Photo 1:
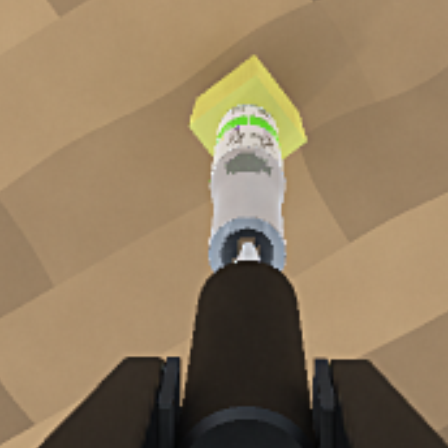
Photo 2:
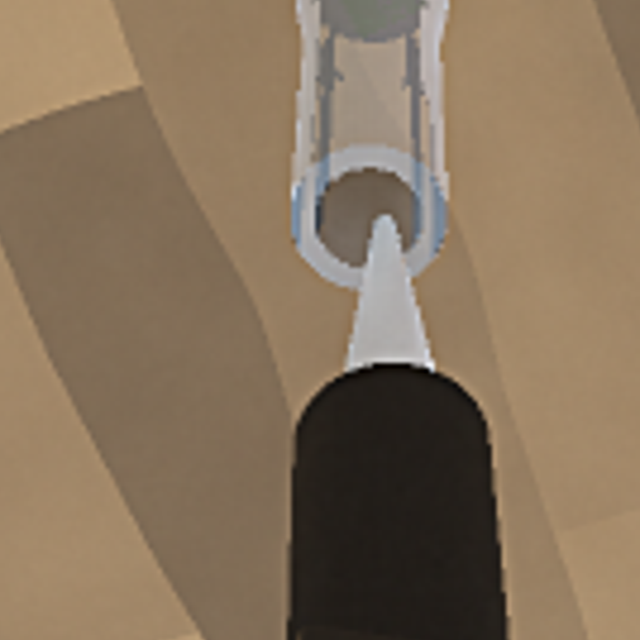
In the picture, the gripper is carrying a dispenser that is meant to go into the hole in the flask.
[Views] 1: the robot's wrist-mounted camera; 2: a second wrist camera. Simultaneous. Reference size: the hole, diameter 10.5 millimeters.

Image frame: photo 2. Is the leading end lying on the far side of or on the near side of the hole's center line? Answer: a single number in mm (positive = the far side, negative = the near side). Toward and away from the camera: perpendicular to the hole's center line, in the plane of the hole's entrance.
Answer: 0.5

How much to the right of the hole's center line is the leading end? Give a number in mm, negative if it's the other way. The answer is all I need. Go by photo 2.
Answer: 1.5

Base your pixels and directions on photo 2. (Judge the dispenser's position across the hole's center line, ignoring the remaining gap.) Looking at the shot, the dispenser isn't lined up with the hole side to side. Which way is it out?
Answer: Right

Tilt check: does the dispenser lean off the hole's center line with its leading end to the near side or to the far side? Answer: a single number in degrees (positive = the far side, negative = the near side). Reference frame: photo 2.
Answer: 0.0
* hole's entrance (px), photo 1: (247, 254)
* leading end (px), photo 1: (248, 246)
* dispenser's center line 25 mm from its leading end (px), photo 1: (248, 282)
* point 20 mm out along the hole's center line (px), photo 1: (247, 285)
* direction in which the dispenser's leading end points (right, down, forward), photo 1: [-0.01, -0.17, 0.98]
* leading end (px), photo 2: (384, 225)
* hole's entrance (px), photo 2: (368, 219)
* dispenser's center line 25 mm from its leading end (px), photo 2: (388, 357)
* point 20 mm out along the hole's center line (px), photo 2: (366, 322)
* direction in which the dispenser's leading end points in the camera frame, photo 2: [0.00, -0.67, 0.74]
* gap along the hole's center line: 0.2 mm
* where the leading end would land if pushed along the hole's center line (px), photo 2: (384, 224)
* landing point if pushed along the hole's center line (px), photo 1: (248, 246)

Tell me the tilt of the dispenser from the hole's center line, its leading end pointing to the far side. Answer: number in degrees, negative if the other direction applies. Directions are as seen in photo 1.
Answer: 1.0

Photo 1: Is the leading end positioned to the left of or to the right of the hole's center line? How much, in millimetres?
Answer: 0.2 mm right
